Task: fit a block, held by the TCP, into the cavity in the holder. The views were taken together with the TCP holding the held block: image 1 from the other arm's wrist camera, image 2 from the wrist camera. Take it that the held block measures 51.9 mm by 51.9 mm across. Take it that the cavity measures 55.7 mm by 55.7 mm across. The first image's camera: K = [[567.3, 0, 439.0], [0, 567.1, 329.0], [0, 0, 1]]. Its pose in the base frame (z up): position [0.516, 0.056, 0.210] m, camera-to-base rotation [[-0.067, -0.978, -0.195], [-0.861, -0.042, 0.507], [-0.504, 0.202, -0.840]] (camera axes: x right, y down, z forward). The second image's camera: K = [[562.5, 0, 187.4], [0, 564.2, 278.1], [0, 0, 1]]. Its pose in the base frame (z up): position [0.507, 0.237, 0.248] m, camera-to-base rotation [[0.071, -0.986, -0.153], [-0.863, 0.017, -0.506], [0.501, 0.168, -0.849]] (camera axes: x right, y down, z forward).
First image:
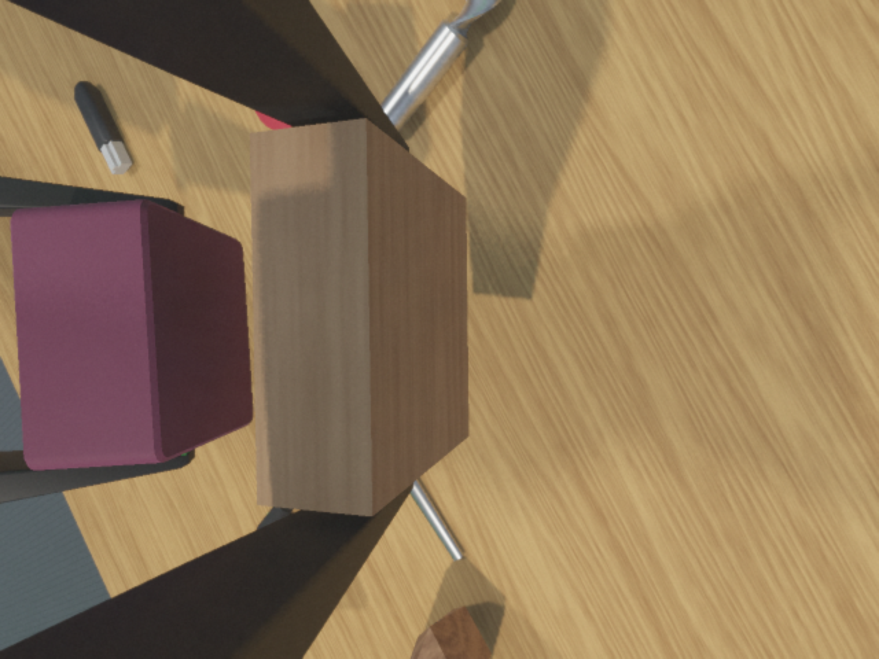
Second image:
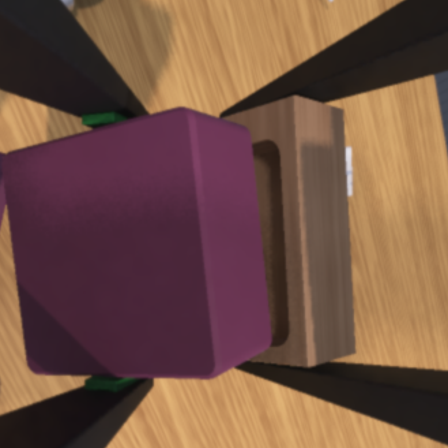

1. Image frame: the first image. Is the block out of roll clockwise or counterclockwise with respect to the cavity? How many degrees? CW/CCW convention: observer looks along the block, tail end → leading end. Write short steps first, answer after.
Across its leading end, its midline runs from [203, 226] to [216, 436]
Matched to the cavity, that would run from [202, 225] to [217, 436]
So it's rolled about 1° counterclockwise
So: 1 degree counterclockwise

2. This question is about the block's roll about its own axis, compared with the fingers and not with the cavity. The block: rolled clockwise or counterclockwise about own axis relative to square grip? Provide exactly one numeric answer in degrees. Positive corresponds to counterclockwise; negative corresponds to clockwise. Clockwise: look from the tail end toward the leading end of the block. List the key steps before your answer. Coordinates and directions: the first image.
Across its leading end, its midline runs from [203, 226] to [216, 436]
Square in the fingers, that would run from [199, 224] to [220, 434]
So it's rolled about 5° counterclockwise
So: +5

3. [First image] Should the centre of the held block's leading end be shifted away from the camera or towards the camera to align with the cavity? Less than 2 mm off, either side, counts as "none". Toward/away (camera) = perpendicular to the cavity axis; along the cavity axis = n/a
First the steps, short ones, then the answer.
The first image: leading end at [210, 331], cavity at [336, 328]
The second image: leading end at [167, 248], cavity at [208, 248]
Let g be the gap along the axis, d the offset away from the first image's camera, and s the offset downward in the first image
s ≈ 0.3 mm
In the first image it looks 29.4 mm out along the axis: 0.89 g - 0.46 d = 29.4
In the second image it looks 10.4 mm out along the axis: 0.69 g + 0.72 d - 0.04 s = 10.4
Solving: g = 27.1 mm, d = -11.5 mm
So: Away

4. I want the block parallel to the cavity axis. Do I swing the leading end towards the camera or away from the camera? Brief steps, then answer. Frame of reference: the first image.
Leading end at [210, 331]
20 mm back along its center line: [127, 336]
If it were straight, that would be at [142, 331]
The difference has a component of 18.0 px towards the camera
At about 3.33 px/mm, that's 18.0 / 3.33 = 5.4 mm
Its tail end leans asin(5.4 / 20) = 16° that way, so its leading end points away from the camera
So: Towards
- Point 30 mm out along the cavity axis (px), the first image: [231, 329]
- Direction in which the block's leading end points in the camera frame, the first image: [1.00, -0.07, -0.03]
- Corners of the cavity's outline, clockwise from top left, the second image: [144, 170], [279, 135], [290, 348], [153, 337]
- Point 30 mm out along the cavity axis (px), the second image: [129, 251]
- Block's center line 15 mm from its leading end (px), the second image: [132, 252]
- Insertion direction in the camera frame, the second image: [0.72, -0.06, 0.69]
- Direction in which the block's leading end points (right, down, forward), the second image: [0.50, -0.10, 0.86]
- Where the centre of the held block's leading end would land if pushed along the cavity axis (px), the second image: [238, 246]
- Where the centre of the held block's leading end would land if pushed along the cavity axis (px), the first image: [311, 330]

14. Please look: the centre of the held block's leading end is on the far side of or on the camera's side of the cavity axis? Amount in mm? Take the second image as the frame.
11.7 mm to the camera's side
